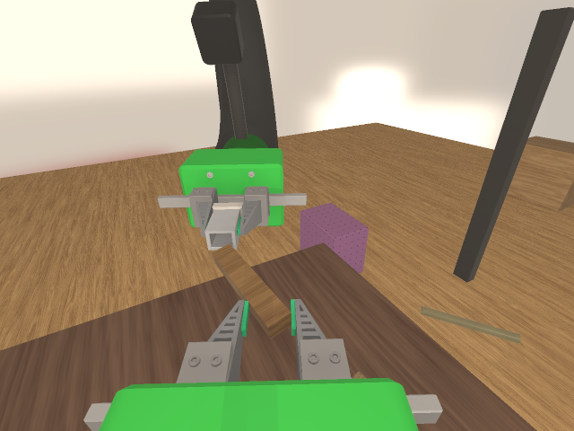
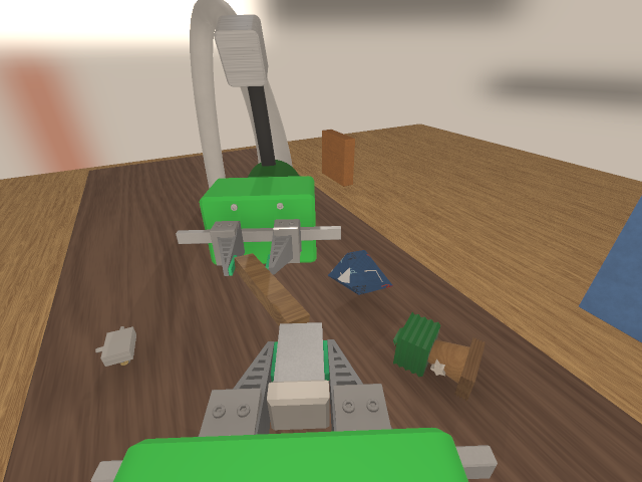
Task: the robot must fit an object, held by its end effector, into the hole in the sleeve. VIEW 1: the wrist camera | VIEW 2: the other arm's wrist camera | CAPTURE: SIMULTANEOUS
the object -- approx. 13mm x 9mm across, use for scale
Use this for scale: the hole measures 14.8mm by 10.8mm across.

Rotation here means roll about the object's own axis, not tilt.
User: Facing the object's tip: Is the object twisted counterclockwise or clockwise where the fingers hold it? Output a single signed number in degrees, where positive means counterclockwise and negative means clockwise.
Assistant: -8

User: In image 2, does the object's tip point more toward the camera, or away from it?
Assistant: toward

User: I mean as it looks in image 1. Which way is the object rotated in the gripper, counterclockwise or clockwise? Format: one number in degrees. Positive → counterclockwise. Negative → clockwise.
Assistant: 8
